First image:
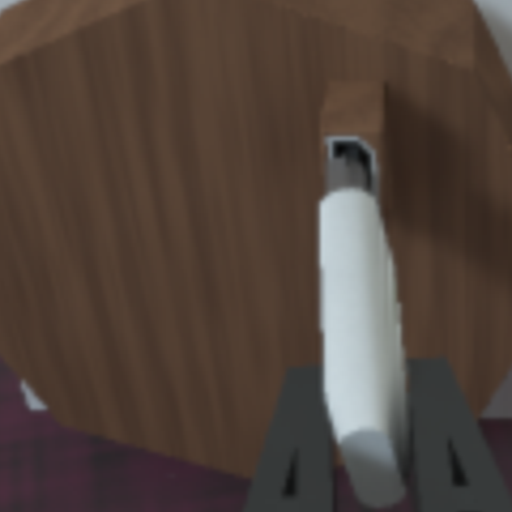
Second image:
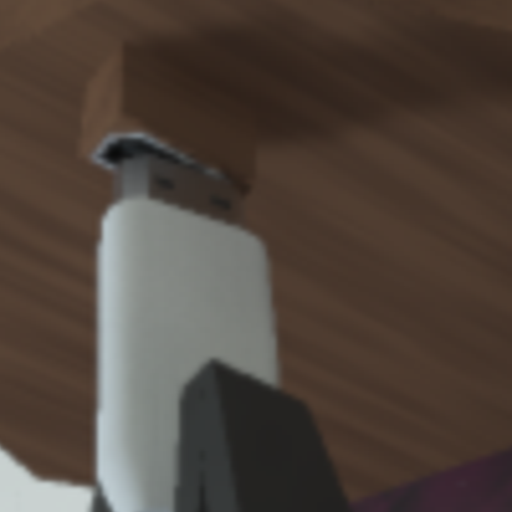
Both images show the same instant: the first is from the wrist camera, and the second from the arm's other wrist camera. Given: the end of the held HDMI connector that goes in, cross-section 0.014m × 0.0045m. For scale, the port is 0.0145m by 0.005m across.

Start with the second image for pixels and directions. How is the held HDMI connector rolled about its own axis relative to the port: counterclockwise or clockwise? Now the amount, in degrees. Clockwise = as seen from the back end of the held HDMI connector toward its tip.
10.2 deg counterclockwise

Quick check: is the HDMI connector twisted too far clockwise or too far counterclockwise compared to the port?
counterclockwise

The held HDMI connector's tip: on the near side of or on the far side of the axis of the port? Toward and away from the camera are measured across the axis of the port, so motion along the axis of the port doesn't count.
far side

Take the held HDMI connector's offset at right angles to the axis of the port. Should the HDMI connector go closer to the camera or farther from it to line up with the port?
Closer

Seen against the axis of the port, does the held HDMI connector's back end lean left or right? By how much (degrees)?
3.1 deg right

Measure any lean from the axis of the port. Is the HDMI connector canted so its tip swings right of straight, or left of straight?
Left

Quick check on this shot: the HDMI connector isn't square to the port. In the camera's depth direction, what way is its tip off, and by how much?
Away from the camera, 5.7°

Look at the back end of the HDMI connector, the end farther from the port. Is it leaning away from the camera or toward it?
Toward it

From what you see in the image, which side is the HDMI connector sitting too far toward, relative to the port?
The right

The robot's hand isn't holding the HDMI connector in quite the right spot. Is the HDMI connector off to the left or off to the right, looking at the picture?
It's off to the right.
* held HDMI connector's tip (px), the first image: (354, 196)
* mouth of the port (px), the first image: (354, 184)
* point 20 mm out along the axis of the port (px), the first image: (342, 285)
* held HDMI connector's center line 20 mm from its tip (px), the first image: (361, 296)
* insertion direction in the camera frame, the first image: [0.07, -0.74, 0.67]
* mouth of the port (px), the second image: (168, 172)
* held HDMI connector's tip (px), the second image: (182, 182)
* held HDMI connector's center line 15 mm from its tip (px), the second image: (186, 278)
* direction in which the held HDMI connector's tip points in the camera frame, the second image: [0.00, -0.66, 0.75]
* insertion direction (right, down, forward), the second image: [0.05, -0.73, 0.68]
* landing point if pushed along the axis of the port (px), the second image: (182, 179)
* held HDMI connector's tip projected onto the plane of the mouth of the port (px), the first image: (355, 194)
